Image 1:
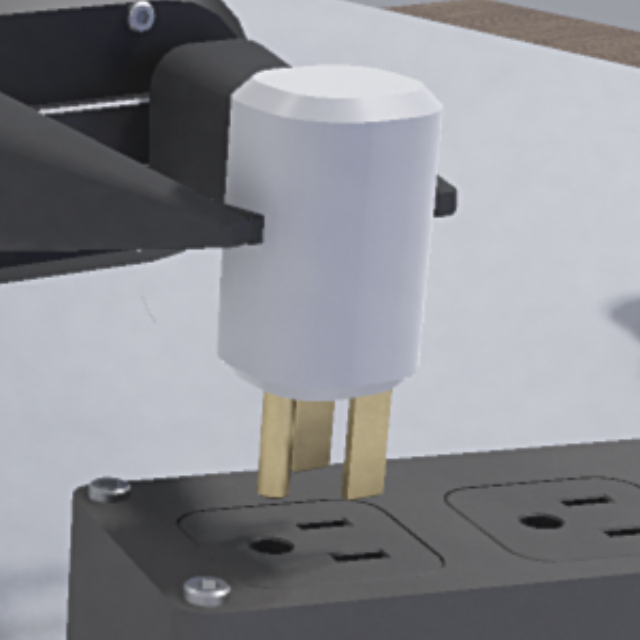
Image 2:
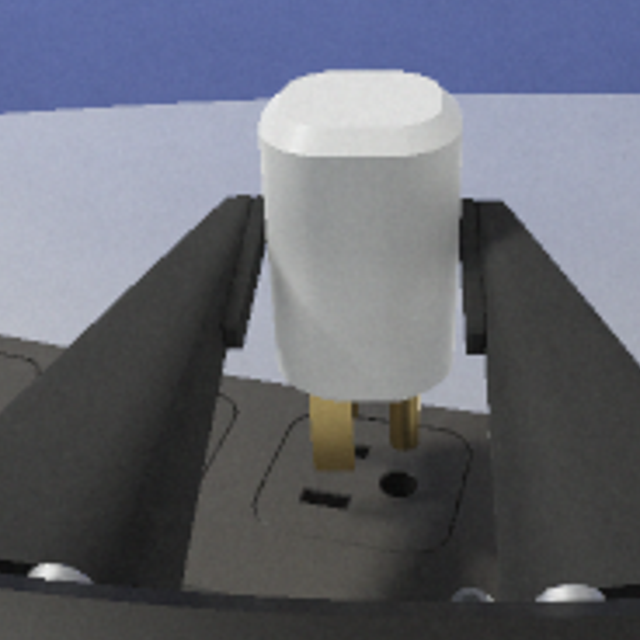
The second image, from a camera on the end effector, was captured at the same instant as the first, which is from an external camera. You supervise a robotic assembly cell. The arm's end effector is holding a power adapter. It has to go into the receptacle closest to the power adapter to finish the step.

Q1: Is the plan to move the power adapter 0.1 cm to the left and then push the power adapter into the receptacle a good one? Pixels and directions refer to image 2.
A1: No. Roll the power adapter 12.0° clockwise, as seen from its back end. Then make that move, and guide it straight in.
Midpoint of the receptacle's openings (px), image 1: (308, 541)
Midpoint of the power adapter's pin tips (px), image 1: (306, 488)
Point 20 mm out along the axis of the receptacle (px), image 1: (318, 412)
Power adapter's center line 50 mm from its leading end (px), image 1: (332, 149)
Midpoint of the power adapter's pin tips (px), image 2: (368, 443)
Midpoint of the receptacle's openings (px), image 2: (365, 477)
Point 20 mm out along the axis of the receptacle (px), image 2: (362, 386)
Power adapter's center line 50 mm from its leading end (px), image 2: (362, 163)
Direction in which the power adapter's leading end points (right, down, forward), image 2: [0.00, 0.86, 0.51]
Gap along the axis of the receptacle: 0.8 cm
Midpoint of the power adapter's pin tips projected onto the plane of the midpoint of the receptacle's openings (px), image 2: (369, 479)
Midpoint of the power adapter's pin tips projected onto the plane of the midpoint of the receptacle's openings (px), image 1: (301, 541)
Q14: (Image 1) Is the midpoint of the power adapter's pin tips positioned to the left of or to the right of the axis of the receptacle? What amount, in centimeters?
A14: Left, 0.1 cm
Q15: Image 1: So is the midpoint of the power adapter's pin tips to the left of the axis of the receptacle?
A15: Yes
